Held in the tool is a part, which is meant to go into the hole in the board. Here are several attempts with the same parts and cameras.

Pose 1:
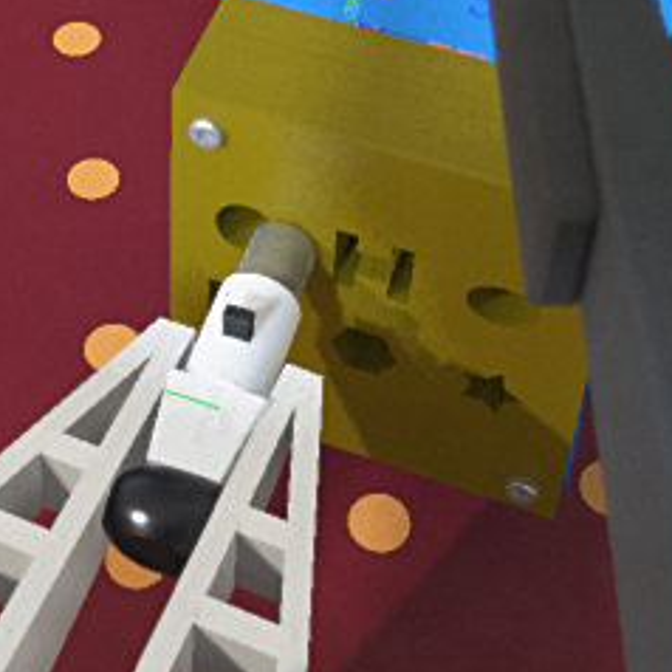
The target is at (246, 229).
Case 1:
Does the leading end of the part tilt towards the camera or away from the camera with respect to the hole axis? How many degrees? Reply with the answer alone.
0.0 degrees

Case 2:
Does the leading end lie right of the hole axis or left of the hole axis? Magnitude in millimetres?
5.9 mm right
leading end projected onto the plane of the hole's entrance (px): (286, 240)
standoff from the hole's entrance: 0.7 mm

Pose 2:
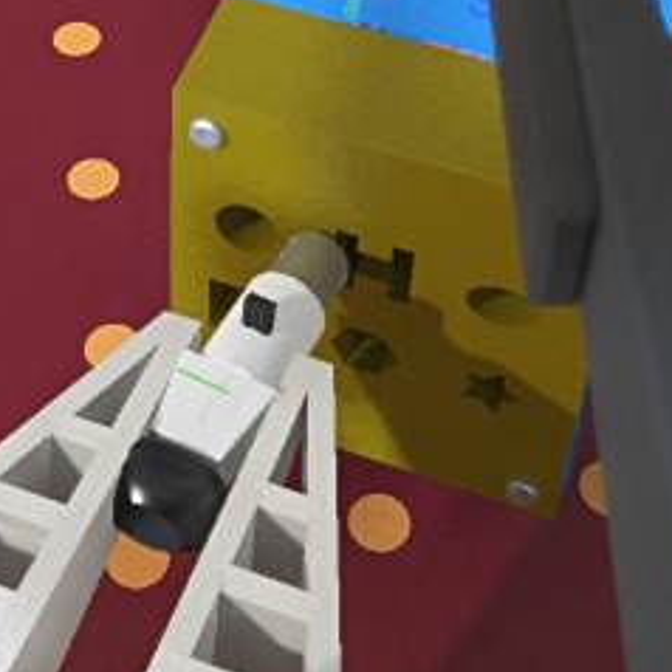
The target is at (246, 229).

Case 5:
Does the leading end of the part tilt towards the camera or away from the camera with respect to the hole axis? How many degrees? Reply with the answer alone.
5.0 degrees away

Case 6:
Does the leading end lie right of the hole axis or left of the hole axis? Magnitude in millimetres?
11.1 mm right

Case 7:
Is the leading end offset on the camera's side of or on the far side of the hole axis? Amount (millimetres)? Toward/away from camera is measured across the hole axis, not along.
4.1 mm to the camera's side
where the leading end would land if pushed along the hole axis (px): (324, 246)
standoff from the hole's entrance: 2.3 mm

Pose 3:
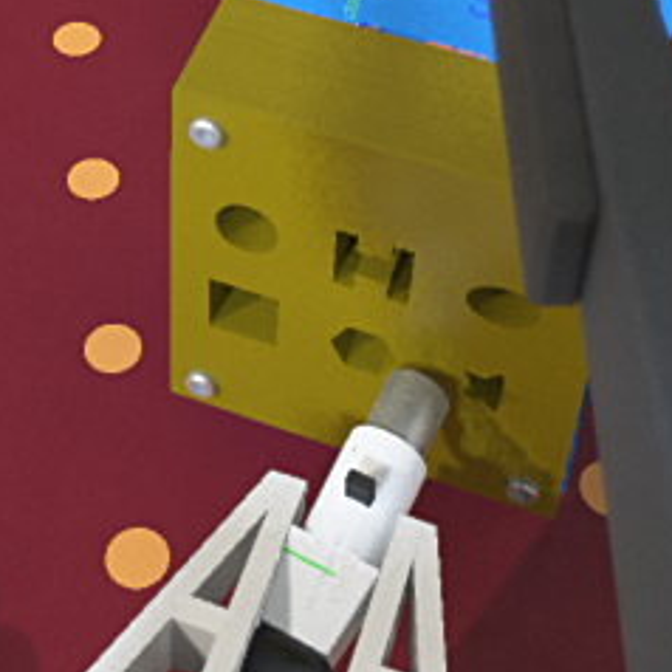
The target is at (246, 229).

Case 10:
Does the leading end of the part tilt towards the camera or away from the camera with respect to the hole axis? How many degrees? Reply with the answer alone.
8.7 degrees towards

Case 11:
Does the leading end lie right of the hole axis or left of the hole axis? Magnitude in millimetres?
31.5 mm right

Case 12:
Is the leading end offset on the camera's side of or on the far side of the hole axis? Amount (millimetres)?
13.7 mm to the far side
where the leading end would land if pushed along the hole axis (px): (425, 371)
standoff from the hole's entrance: 3.4 mm

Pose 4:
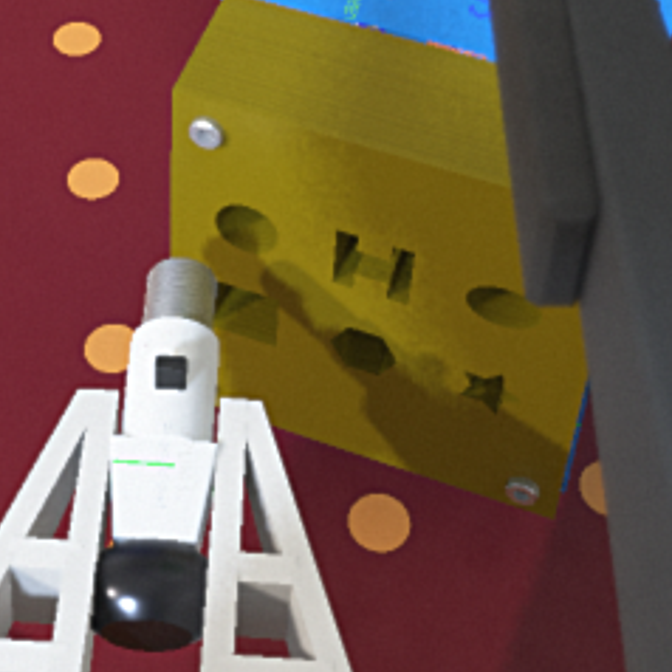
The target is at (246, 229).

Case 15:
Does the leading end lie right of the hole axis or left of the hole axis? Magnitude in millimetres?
5.2 mm left

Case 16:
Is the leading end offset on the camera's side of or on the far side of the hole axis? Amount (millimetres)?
0.9 mm to the camera's side
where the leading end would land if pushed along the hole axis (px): (216, 209)
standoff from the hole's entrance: 13.2 mm

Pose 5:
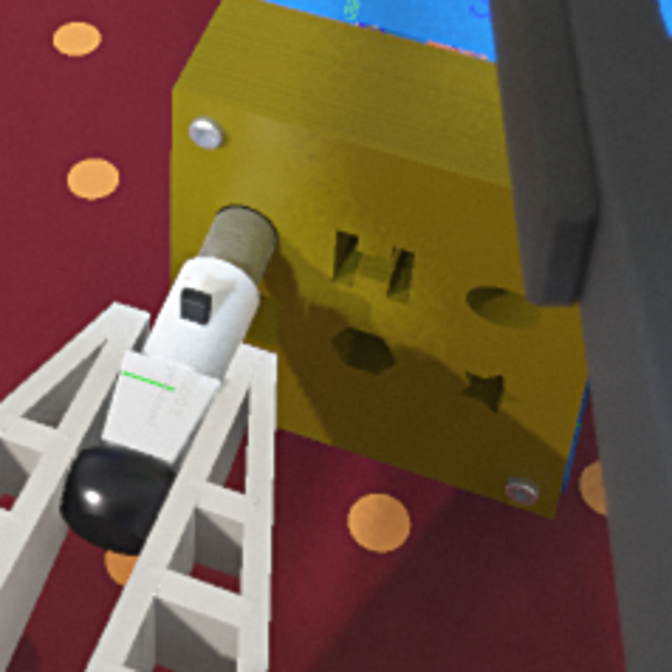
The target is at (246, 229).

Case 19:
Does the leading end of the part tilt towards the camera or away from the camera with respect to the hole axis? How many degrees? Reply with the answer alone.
0.0 degrees

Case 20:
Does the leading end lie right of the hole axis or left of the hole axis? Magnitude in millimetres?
0.0 mm

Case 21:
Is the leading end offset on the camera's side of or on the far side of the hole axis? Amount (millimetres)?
0.0 mm
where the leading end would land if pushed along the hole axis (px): (246, 229)
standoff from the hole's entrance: 0.1 mm

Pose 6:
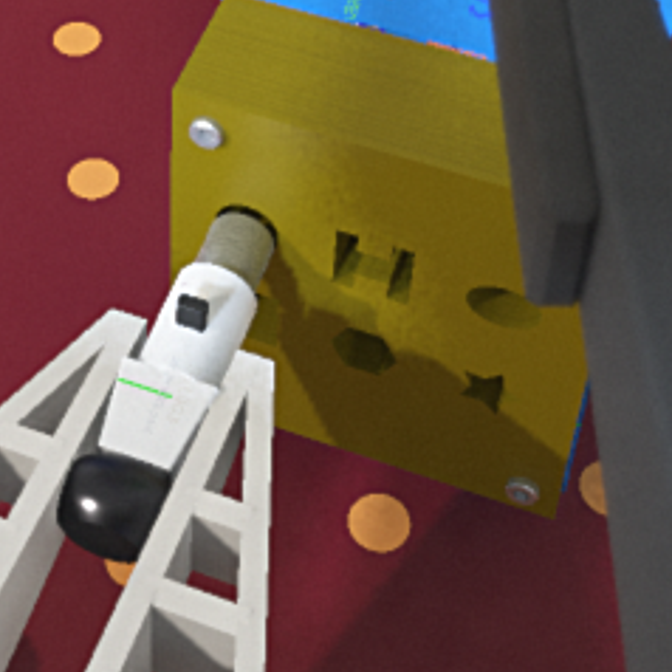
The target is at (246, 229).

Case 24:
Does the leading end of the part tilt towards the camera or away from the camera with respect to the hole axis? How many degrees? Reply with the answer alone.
0.0 degrees

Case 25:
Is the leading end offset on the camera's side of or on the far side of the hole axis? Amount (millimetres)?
0.1 mm to the far side
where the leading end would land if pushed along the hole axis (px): (246, 229)
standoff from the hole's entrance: 1.2 mm

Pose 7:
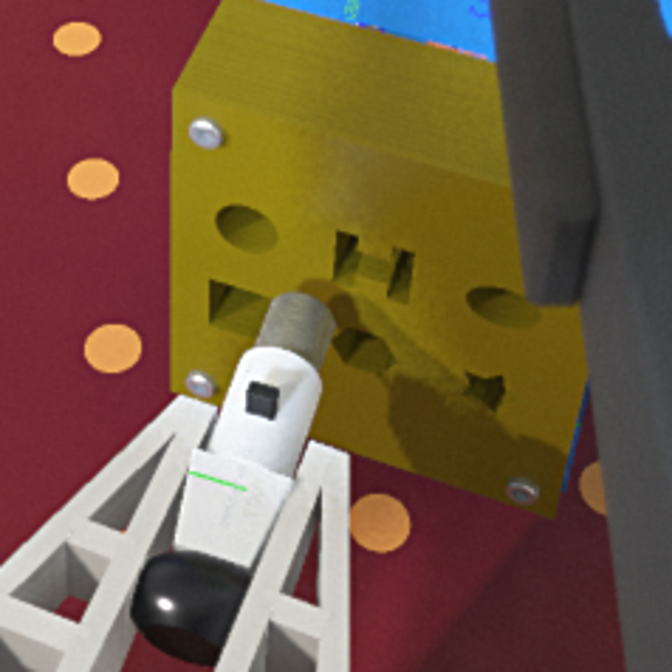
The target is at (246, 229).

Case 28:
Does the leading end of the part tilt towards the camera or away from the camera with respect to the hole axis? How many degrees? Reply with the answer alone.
1.2 degrees away

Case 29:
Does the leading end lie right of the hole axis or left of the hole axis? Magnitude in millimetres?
12.2 mm right

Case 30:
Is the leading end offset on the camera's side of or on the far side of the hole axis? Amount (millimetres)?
2.6 mm to the far side
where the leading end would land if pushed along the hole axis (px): (318, 275)
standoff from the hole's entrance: 7.3 mm

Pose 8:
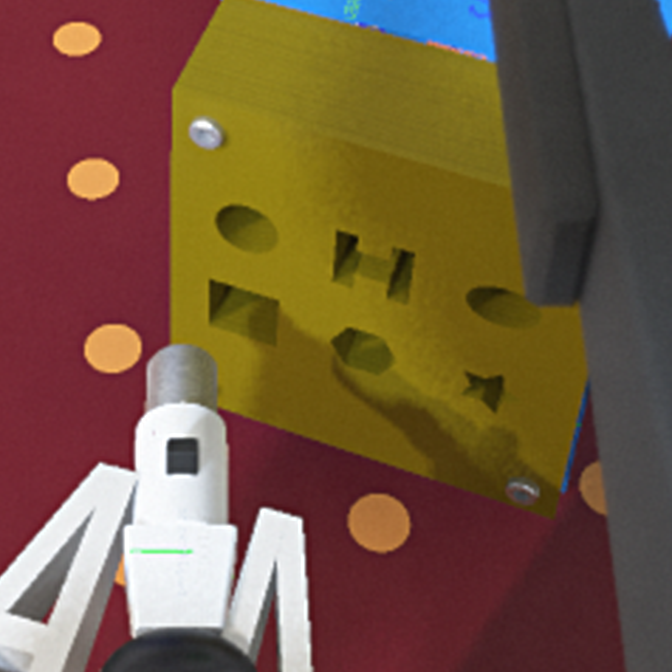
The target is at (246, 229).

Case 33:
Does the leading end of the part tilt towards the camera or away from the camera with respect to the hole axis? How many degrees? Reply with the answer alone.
11.3 degrees away

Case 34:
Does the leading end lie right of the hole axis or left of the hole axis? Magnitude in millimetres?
0.1 mm left

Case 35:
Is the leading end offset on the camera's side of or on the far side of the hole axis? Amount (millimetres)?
3.9 mm to the far side
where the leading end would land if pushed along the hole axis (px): (239, 244)
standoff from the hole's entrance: 22.4 mm
